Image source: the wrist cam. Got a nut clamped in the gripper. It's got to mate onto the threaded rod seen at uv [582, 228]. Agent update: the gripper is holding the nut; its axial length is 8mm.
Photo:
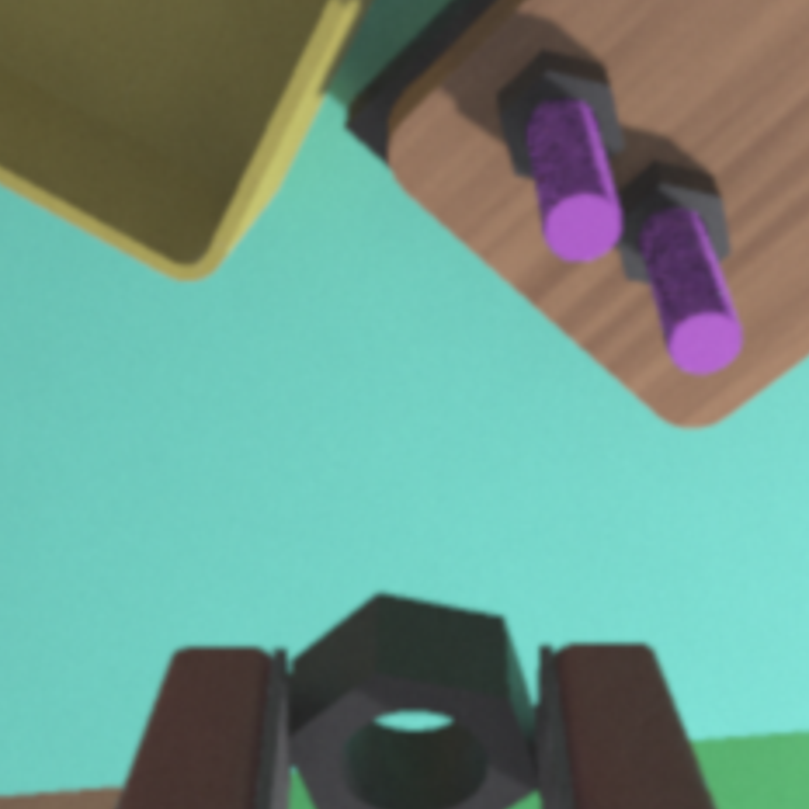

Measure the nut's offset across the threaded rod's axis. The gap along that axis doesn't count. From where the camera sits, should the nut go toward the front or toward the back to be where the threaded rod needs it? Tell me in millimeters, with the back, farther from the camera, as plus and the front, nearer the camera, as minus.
+11.9 mm

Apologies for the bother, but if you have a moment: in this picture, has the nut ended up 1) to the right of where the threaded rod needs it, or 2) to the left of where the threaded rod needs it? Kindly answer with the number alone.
2

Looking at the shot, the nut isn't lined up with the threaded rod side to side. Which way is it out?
Left
